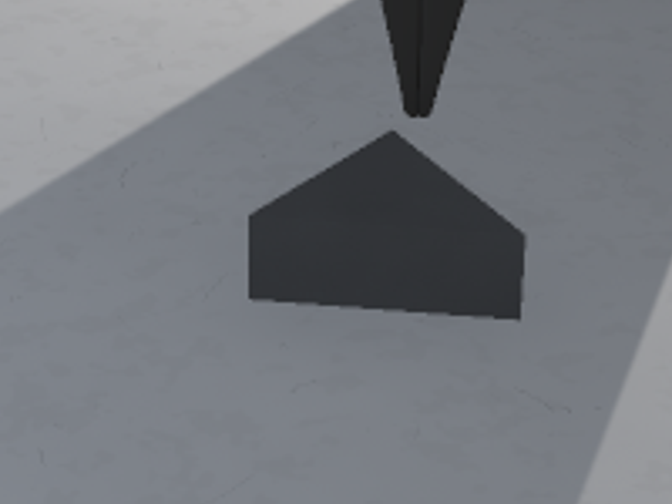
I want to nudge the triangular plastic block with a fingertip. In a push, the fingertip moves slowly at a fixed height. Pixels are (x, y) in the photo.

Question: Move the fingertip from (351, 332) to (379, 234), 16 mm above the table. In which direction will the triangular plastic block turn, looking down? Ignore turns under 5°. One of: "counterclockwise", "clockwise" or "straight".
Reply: straight

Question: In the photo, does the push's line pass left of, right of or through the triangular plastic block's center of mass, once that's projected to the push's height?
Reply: Through it
